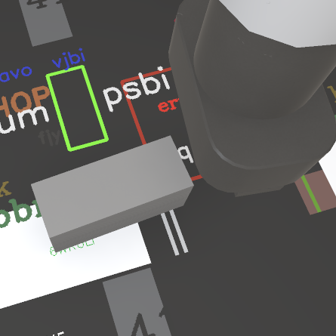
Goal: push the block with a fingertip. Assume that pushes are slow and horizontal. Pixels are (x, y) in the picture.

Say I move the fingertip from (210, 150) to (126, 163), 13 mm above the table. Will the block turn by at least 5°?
Yes.

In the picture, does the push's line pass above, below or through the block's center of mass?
Above it

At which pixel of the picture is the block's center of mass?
(111, 195)

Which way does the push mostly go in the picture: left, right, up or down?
left
